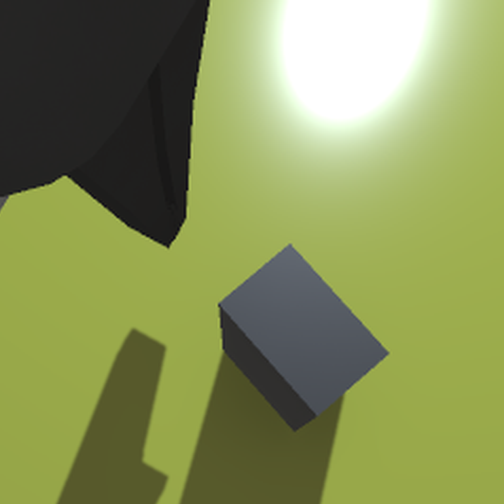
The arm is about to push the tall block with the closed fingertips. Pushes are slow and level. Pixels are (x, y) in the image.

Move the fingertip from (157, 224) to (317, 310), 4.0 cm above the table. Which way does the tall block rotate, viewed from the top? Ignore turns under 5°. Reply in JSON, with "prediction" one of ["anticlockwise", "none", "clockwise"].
{"prediction": "clockwise"}

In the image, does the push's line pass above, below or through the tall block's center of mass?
Above it
